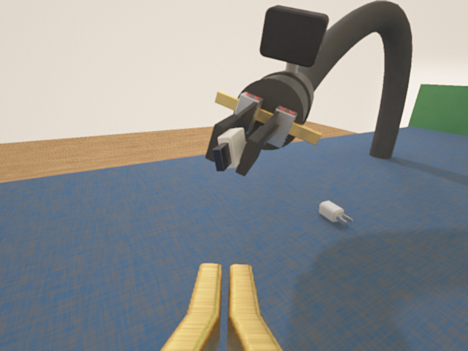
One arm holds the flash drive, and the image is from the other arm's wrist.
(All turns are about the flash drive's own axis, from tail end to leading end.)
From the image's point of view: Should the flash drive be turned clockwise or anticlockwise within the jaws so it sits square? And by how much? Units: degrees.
clockwise, 28°
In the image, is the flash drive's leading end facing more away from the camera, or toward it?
toward
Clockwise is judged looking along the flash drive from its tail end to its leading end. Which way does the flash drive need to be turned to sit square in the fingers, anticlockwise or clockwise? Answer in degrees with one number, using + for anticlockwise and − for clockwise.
+28
